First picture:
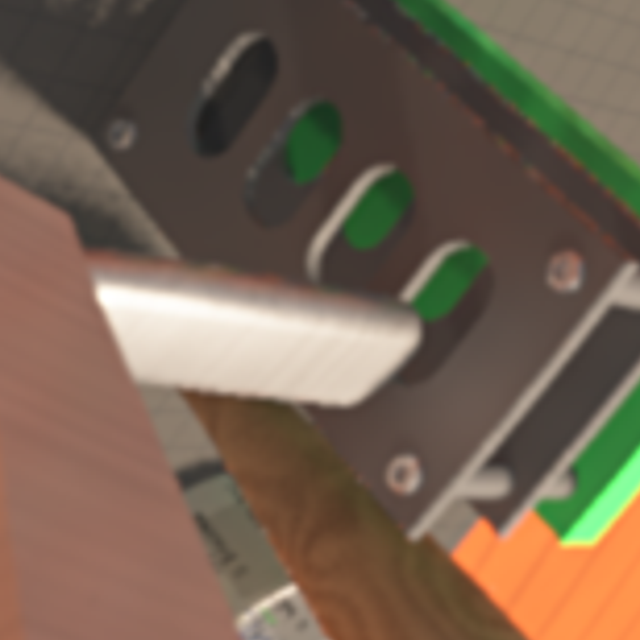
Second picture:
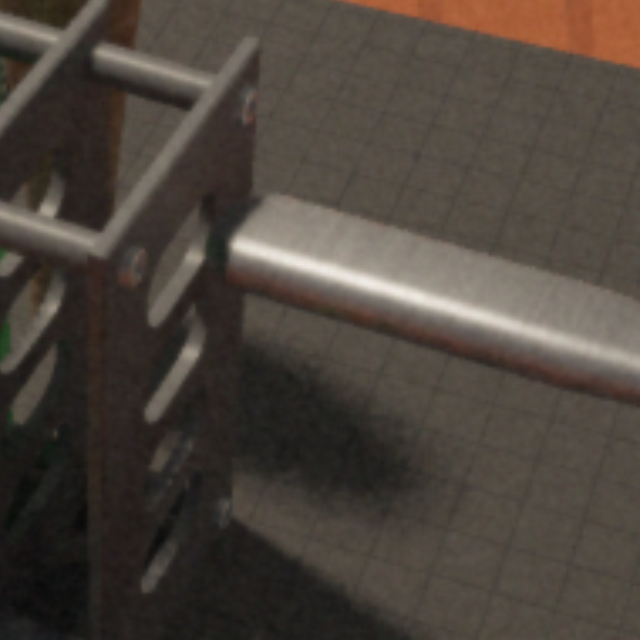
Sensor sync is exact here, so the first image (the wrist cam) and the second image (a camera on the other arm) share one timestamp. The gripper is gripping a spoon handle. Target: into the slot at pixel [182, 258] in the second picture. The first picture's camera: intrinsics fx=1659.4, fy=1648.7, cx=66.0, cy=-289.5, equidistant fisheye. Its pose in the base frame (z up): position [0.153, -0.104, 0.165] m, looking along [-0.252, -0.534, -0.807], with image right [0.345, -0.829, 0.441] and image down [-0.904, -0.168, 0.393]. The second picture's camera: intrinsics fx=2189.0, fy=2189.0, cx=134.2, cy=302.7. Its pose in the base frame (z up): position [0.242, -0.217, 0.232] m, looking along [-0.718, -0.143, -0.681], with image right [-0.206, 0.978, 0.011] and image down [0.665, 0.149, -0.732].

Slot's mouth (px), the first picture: [434, 314]
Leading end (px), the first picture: [391, 354]
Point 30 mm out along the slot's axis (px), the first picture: [269, 283]
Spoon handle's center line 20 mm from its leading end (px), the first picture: [283, 339]
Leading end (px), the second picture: [219, 230]
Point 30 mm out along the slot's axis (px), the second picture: [432, 338]
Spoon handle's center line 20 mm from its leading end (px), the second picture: [382, 278]
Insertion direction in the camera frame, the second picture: [-0.91, -0.30, 0.30]
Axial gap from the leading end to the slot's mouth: 1.7 mm
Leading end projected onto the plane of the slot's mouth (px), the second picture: [205, 226]
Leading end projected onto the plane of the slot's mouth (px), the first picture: [400, 355]
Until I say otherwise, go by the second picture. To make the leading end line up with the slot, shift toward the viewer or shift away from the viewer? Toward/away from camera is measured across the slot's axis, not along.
Toward
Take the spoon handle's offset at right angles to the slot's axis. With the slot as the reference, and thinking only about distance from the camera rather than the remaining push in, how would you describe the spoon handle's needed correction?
Closer to the camera
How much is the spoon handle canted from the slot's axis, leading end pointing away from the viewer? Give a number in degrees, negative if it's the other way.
+0.1
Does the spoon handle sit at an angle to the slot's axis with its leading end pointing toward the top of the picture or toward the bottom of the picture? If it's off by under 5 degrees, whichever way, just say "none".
none
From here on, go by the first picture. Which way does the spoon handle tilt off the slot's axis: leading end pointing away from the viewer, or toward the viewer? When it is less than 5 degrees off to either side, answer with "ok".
ok
